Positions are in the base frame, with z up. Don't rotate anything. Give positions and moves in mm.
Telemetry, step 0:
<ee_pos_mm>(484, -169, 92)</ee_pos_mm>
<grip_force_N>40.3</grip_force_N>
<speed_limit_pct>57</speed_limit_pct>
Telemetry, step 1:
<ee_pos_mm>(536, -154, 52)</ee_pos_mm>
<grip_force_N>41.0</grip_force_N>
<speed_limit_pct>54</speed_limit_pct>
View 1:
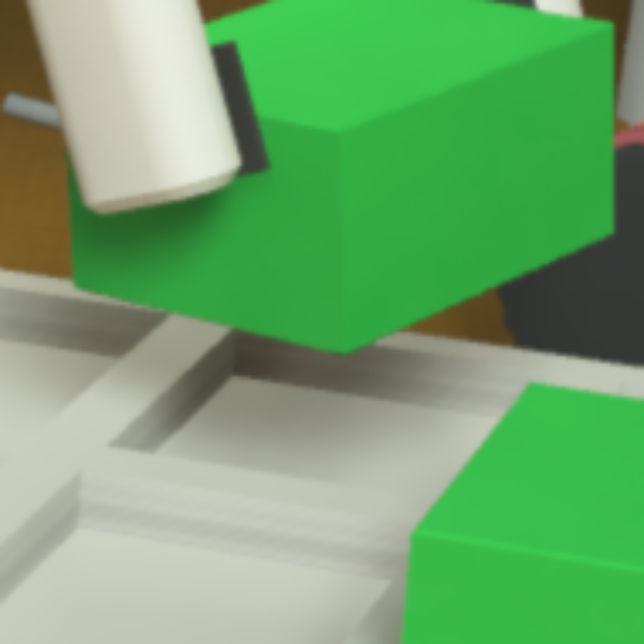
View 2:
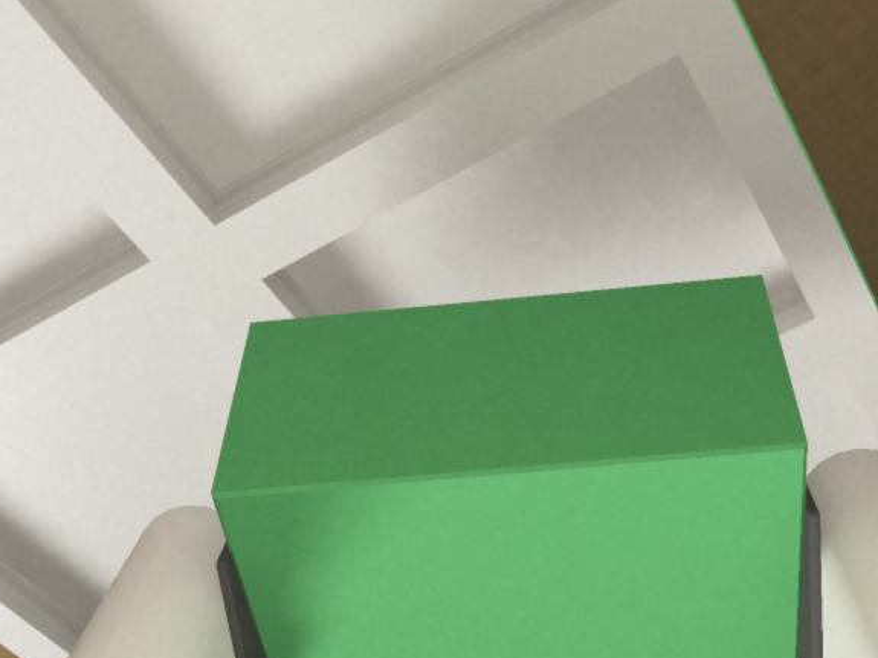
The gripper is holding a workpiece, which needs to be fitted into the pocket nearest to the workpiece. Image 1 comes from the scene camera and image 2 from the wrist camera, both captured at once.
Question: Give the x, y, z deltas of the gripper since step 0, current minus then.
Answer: (52, 15, -40)
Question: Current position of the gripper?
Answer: (536, -154, 52)
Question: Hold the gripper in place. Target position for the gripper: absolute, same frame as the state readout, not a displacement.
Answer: (536, -154, 52)
